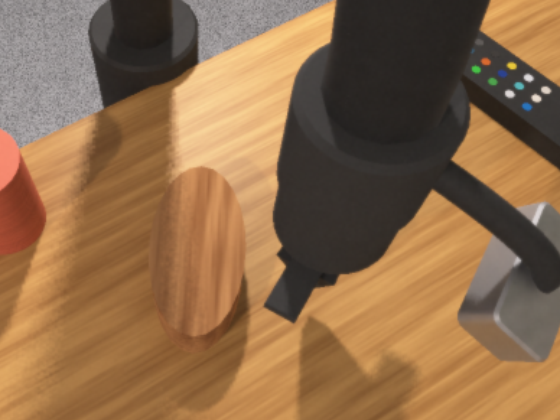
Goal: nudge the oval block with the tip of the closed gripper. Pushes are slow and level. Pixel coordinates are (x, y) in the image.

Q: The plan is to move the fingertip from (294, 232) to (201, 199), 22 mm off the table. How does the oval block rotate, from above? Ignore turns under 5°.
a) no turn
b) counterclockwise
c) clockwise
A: b
